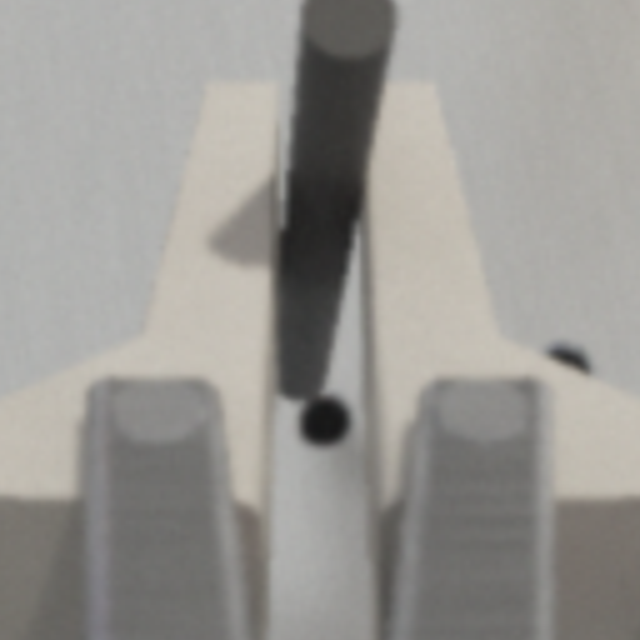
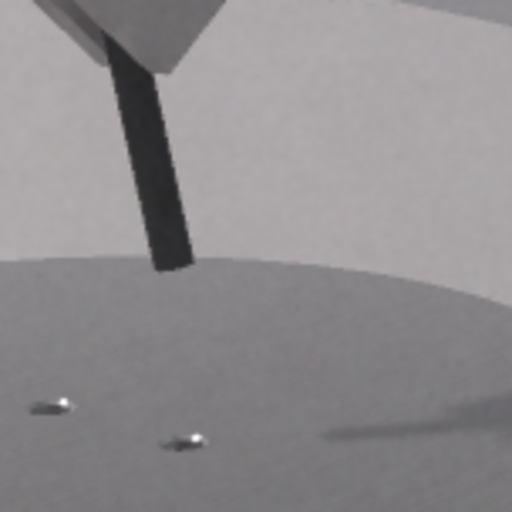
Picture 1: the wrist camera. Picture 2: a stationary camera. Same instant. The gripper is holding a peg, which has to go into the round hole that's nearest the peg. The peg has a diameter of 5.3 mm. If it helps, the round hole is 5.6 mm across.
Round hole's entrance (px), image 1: (323, 420)
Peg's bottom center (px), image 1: (298, 373)
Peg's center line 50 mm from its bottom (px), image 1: (331, 141)
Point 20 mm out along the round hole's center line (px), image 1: (303, 382)
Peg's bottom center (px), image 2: (174, 265)
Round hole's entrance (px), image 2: (182, 442)
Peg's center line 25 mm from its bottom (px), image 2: (133, 80)
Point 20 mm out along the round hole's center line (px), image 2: (175, 297)
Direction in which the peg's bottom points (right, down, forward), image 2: [0.16, 0.96, 0.23]
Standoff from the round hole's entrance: 24.3 mm
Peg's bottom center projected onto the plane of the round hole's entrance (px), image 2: (183, 442)
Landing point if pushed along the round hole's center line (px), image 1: (323, 421)

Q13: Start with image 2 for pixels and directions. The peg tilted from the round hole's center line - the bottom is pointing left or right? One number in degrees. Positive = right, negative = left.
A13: 9.0

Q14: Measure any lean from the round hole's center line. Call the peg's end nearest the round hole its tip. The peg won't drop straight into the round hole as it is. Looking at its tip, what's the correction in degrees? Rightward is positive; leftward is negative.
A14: -9.0°

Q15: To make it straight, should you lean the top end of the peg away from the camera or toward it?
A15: toward

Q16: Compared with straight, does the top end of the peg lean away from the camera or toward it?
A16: away
